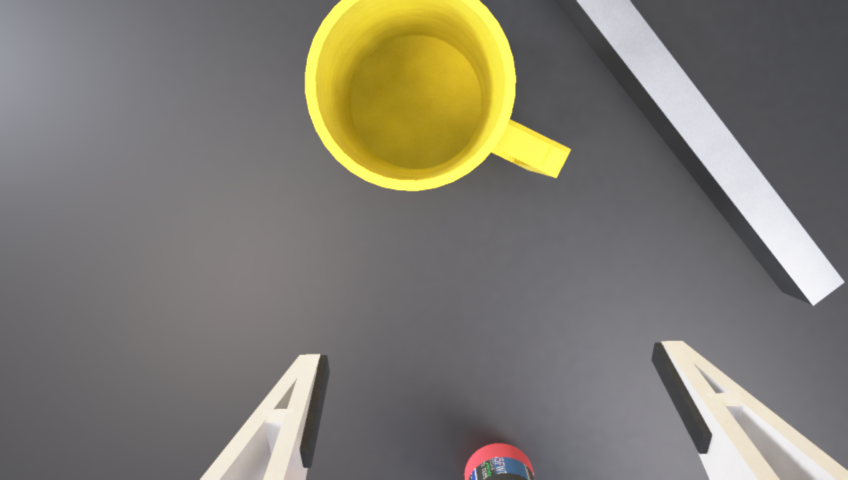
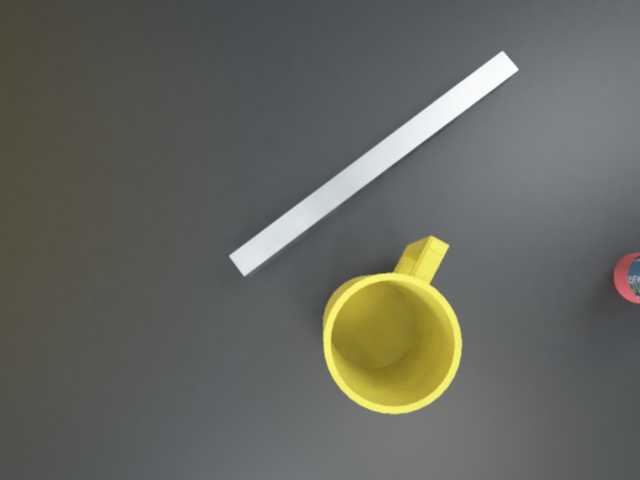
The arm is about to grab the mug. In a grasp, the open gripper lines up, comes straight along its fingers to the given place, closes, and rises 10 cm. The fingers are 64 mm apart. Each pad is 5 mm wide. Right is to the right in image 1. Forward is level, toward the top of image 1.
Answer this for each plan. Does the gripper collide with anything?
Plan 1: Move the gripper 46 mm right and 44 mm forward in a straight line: No.
